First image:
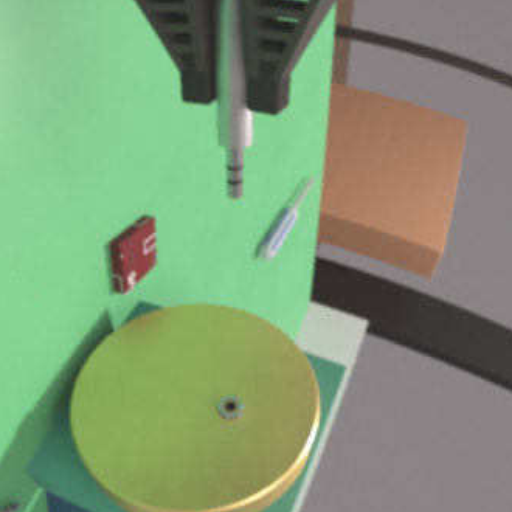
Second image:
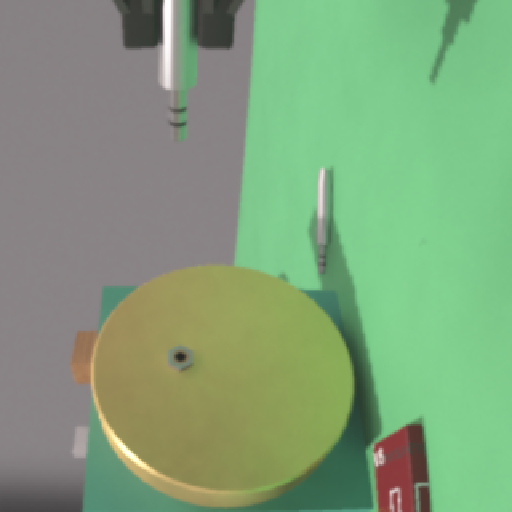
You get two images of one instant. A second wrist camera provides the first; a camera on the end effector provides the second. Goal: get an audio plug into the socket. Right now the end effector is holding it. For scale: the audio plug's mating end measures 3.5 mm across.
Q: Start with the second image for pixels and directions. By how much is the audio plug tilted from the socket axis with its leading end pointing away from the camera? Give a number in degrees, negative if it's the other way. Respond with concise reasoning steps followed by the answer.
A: If it were straight, the audio plug would be seen about 57° from end-on
It's seen about 57° from end-on
Its back end leans 57 - 57 = 0°
Final answer: 0

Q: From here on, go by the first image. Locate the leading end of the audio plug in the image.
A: (234, 196)

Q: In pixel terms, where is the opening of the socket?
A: (230, 406)

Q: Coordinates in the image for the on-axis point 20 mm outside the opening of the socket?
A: (230, 373)

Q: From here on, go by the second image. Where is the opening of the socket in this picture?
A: (180, 356)

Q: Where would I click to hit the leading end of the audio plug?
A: (177, 139)

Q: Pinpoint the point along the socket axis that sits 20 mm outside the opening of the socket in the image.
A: (180, 323)

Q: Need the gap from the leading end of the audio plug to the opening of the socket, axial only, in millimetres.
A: 87.5

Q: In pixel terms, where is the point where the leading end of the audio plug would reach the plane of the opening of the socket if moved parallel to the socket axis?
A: (176, 356)

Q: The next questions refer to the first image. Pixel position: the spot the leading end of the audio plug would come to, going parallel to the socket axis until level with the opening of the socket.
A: (233, 407)
